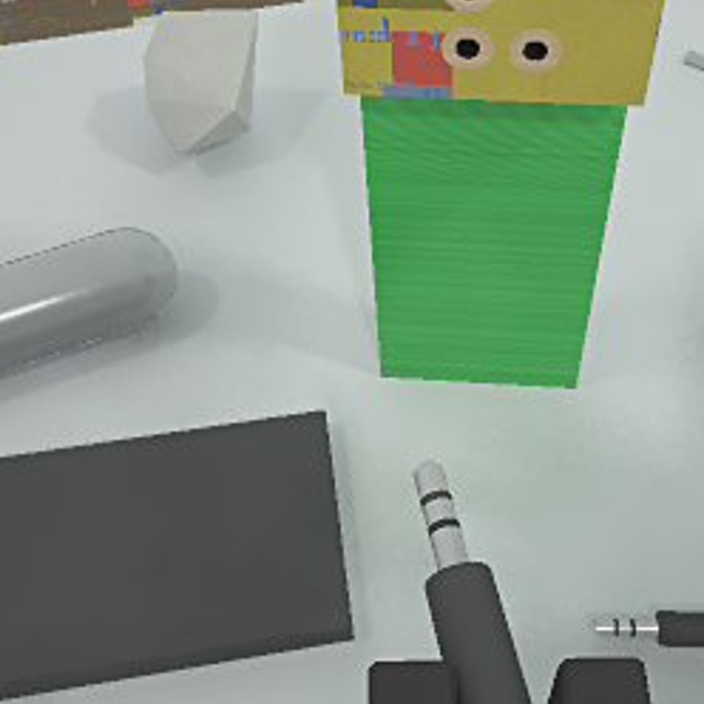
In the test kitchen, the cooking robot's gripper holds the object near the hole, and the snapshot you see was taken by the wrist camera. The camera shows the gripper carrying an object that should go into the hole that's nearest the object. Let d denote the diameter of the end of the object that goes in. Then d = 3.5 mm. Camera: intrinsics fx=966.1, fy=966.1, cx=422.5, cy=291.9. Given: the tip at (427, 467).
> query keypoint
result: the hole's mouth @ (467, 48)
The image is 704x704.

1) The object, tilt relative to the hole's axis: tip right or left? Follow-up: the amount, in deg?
left, 18 degrees
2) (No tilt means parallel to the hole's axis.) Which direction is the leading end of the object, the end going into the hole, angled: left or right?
left
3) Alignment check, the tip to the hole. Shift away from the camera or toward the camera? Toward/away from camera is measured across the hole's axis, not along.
toward
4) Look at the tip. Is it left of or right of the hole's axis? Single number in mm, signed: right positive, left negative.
-0.4
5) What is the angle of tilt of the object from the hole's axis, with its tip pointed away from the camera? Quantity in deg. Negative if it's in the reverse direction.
2
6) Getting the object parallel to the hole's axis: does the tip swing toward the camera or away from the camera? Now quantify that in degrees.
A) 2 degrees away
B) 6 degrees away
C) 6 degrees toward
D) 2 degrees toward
D
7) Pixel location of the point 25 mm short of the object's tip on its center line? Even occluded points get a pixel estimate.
(486, 683)
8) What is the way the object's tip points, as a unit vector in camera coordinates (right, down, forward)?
[-0.23, -0.71, 0.66]
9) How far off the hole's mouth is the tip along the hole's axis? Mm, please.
77.2 mm
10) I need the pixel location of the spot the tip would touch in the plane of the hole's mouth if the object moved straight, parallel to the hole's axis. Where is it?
(463, 64)
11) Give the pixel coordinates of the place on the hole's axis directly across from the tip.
(431, 453)
